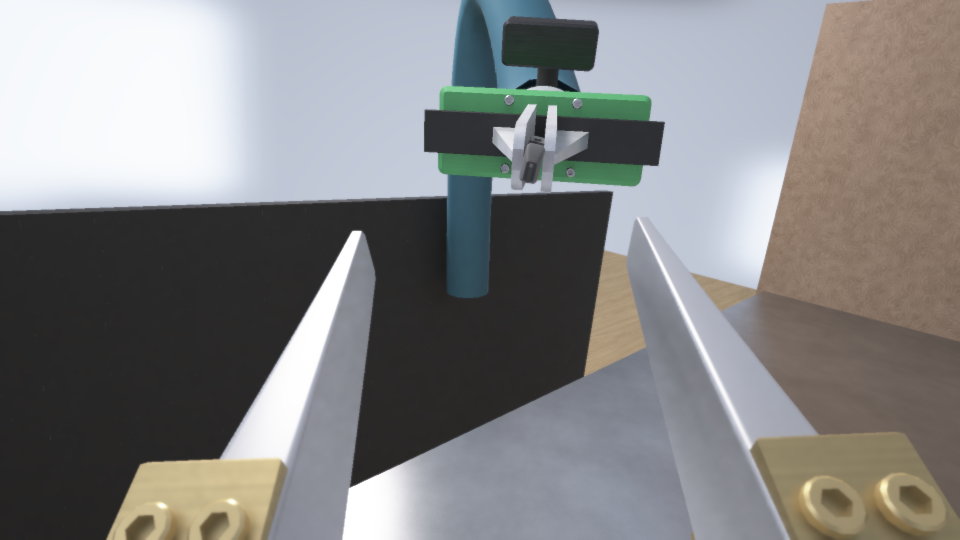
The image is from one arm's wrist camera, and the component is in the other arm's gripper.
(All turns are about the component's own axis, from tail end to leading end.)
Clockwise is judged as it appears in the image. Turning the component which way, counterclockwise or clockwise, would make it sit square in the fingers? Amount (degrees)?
counterclockwise, 10°
